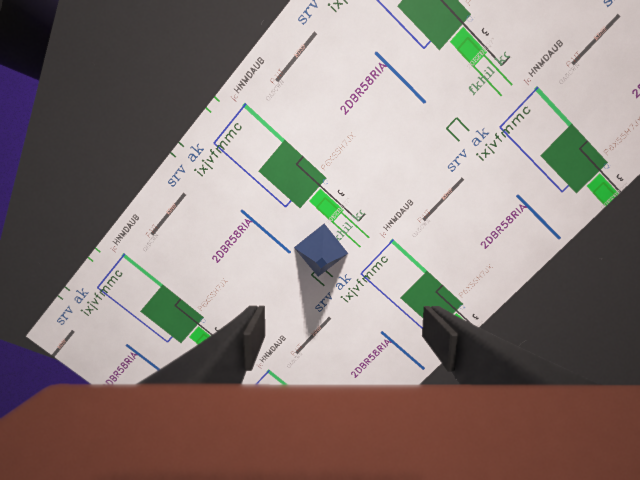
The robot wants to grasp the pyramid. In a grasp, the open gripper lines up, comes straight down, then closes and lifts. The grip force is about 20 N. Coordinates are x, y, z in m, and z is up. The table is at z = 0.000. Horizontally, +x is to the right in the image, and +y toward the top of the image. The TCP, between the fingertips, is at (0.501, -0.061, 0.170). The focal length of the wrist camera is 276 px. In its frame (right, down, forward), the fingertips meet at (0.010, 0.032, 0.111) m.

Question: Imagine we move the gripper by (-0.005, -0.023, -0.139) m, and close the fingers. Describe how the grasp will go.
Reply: It slips out as the fingers close.

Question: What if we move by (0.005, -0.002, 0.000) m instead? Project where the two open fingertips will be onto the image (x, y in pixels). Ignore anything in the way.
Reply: (277, 325) and (433, 326)

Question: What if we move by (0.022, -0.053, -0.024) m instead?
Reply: (320, 396) and (441, 396)
